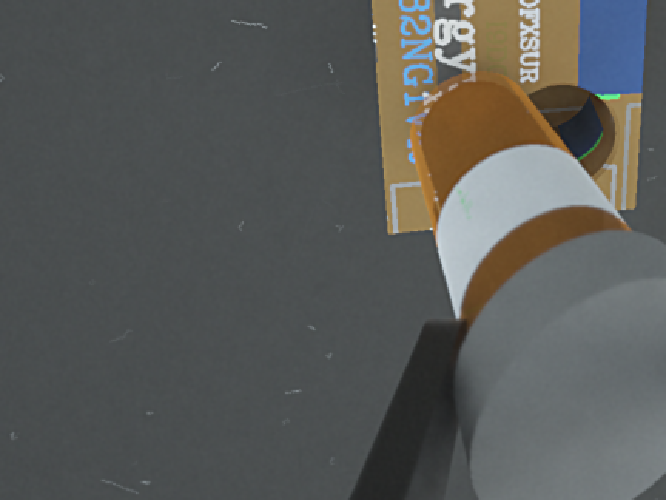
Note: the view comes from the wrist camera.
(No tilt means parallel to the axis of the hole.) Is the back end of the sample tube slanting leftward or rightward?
It slants rightward.
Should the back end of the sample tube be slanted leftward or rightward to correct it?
It should be slanted leftward.
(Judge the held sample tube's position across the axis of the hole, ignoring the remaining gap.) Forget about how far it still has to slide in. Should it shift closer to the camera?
No
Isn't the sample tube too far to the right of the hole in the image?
No
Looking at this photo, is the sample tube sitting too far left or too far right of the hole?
It's sitting too far left.
